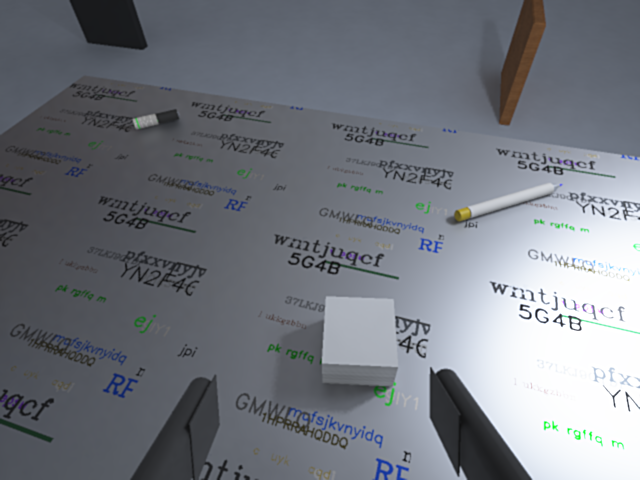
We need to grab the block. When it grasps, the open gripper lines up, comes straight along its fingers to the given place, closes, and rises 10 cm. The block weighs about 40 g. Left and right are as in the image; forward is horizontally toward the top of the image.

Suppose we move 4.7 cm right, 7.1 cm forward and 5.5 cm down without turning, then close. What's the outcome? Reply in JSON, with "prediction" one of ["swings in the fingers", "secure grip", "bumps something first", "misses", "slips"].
{"prediction": "bumps something first"}

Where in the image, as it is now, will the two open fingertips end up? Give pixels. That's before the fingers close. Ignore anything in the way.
(333, 317) and (470, 312)

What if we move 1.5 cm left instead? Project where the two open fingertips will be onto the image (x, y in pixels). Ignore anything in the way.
(180, 400) and (392, 392)
